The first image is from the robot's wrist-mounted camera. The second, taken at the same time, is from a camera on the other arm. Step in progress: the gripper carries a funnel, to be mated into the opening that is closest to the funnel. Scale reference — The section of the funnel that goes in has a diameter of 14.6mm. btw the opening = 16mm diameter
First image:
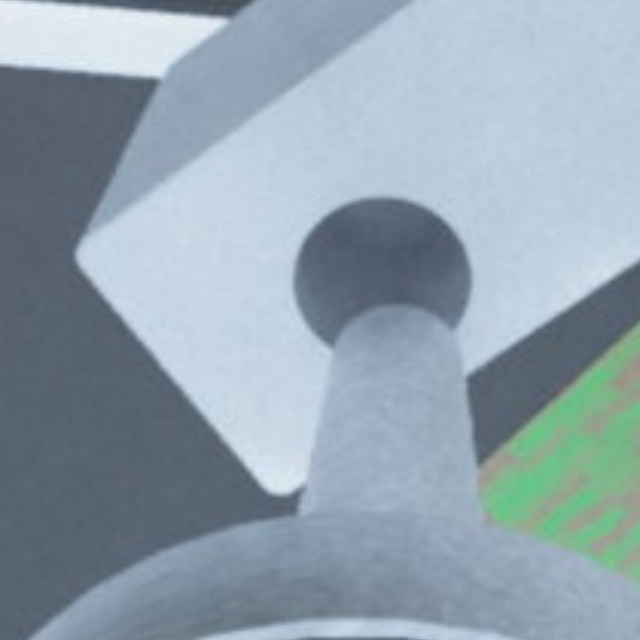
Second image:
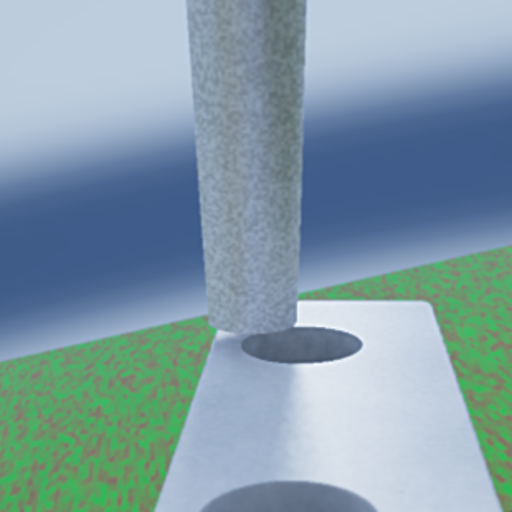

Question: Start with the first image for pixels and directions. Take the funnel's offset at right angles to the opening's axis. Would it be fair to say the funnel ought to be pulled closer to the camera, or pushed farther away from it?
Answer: pulled

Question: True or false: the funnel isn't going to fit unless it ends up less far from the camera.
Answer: True

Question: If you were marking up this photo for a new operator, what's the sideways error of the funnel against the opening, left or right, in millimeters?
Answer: Right, 1 mm
